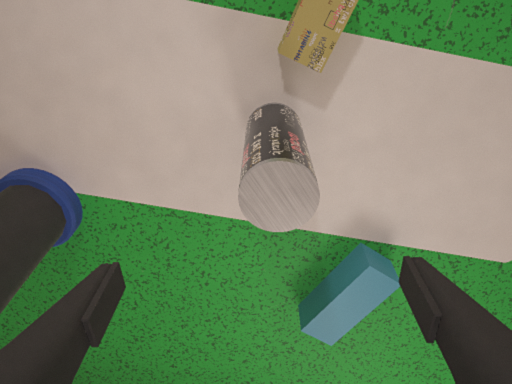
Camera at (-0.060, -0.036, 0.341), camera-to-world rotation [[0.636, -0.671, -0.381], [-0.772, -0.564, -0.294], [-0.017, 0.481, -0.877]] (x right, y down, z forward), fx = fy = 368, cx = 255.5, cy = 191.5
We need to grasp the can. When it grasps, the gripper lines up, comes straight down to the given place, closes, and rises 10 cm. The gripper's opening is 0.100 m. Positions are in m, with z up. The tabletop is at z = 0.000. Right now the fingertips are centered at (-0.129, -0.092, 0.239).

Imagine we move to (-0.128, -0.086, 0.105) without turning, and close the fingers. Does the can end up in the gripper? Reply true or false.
false

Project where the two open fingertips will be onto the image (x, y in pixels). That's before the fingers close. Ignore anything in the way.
(182, 134) and (330, 129)
